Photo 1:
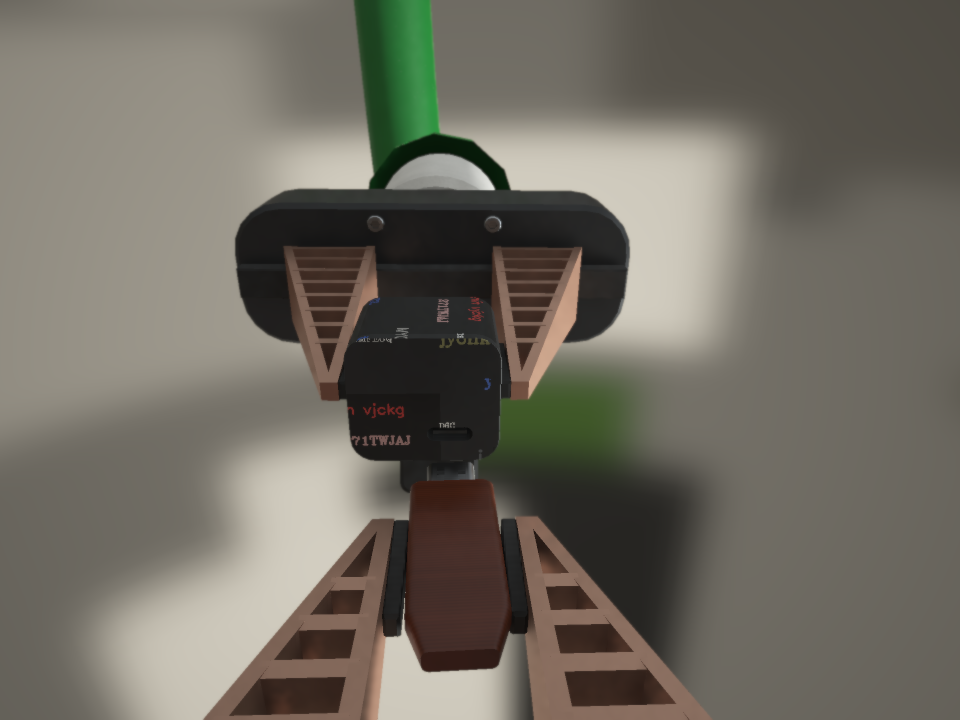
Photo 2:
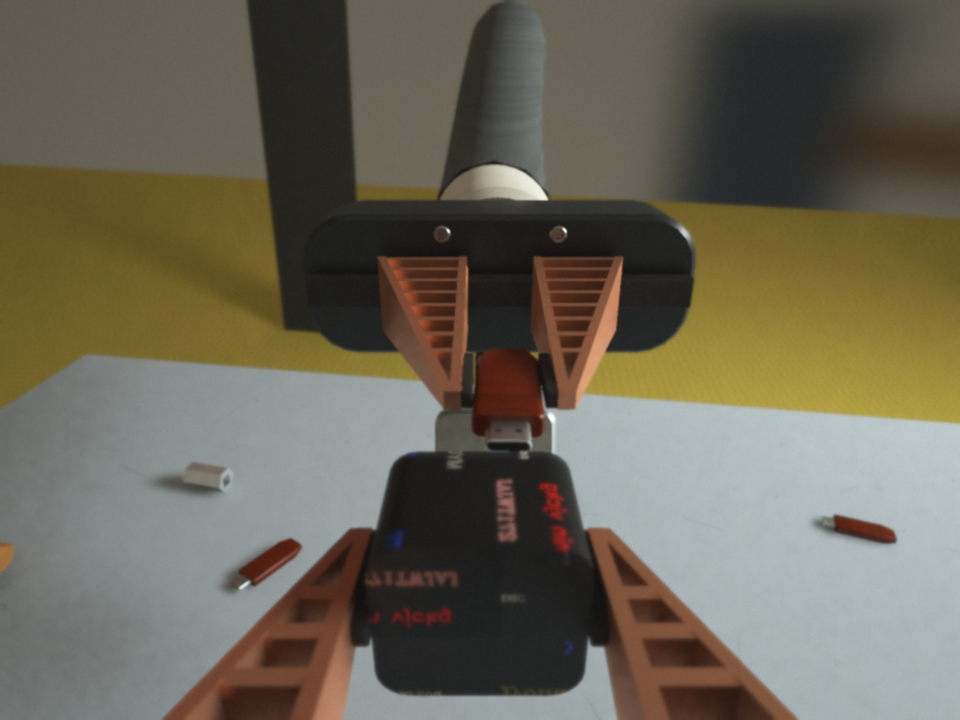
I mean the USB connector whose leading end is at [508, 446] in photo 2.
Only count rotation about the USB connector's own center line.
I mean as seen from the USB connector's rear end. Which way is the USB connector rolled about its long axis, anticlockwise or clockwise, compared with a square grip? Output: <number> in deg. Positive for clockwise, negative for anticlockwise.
0
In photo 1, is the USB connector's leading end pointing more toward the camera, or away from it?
away
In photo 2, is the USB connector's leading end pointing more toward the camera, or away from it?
toward
